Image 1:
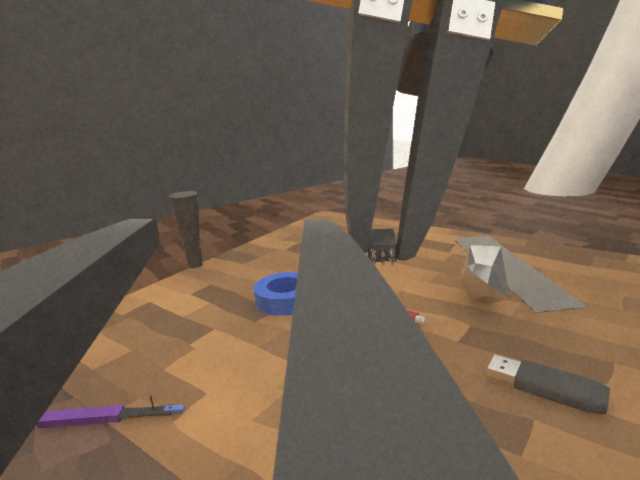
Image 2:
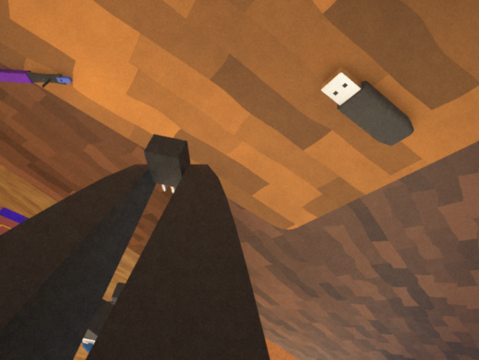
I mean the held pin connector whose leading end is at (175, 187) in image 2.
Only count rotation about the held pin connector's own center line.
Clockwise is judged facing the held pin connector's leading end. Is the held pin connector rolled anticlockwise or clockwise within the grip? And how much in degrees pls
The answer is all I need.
anticlockwise, 14°
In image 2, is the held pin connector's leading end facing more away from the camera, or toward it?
away
